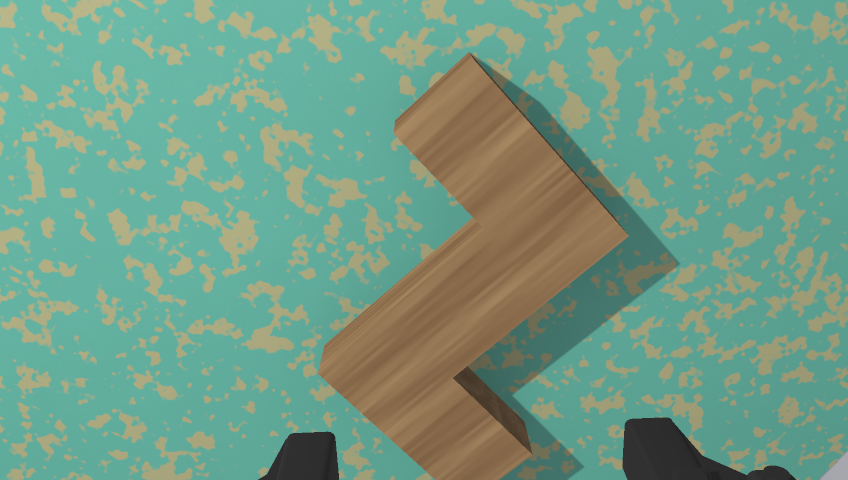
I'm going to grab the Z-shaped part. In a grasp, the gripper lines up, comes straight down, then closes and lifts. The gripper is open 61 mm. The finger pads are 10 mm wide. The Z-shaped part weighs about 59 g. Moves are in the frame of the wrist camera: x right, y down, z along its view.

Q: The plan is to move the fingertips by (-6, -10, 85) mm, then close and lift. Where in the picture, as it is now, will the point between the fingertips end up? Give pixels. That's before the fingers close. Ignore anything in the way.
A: (442, 348)

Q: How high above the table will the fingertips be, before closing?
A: 7 mm

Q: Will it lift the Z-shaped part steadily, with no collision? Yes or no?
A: No

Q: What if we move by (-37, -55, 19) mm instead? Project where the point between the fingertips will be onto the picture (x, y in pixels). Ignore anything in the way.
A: (320, 196)

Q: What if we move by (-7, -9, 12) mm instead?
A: (446, 396)
